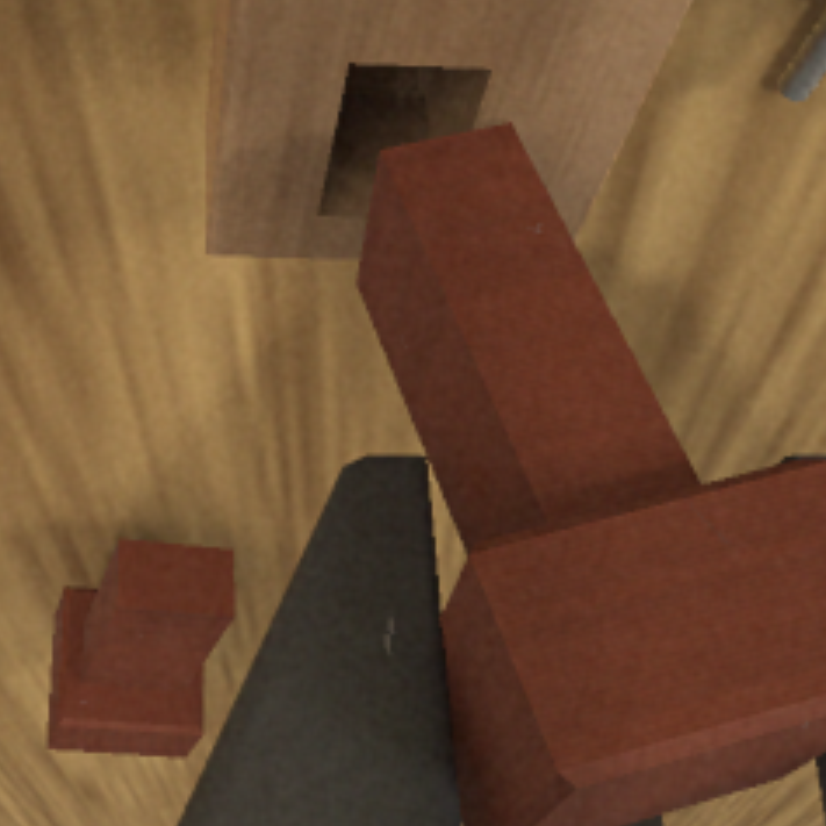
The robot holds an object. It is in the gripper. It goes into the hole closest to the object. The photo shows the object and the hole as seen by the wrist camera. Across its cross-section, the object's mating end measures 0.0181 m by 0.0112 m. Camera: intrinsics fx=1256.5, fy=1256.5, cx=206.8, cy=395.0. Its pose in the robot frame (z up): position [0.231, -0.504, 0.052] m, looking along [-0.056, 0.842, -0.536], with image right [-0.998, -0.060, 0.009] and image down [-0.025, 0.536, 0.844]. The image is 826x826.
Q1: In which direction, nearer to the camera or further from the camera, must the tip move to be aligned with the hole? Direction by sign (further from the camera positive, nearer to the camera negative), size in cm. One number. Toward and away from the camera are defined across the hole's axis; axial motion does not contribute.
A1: -0.42

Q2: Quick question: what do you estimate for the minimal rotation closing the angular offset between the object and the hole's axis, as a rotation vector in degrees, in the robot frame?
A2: [1, 15, 0]

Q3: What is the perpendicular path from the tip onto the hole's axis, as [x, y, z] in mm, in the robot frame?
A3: [2.9, -3.5, 0.0]

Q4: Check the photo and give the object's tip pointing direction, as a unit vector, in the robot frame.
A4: [0.26, -0.02, -0.97]

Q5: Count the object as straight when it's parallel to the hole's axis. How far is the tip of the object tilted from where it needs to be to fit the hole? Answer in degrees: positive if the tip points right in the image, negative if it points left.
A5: -14.0°

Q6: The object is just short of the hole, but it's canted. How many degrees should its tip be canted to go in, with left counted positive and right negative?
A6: -14.0°

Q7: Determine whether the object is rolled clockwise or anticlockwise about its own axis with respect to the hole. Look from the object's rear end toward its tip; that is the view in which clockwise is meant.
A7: anticlockwise

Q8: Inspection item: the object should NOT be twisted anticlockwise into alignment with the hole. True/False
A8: True

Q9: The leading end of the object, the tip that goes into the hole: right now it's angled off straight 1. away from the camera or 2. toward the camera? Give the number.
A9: 2

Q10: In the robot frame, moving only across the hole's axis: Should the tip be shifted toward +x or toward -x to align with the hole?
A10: +x

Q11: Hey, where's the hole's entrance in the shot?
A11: (398, 147)

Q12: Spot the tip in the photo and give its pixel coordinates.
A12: (428, 208)

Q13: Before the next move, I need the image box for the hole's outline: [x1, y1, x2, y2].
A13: [317, 63, 492, 220]

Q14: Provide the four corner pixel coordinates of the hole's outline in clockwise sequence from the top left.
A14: (348, 63), (492, 69), (441, 220), (317, 216)

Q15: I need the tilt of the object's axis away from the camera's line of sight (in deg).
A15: 56.5°

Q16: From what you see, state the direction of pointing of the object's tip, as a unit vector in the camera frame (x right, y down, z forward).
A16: [-0.26, -0.83, 0.49]

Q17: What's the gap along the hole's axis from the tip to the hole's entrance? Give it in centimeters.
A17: 0.36 cm

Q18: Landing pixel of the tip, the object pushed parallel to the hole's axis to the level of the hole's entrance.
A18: (424, 176)

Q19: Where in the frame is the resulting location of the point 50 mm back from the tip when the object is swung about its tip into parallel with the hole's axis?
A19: (507, 795)
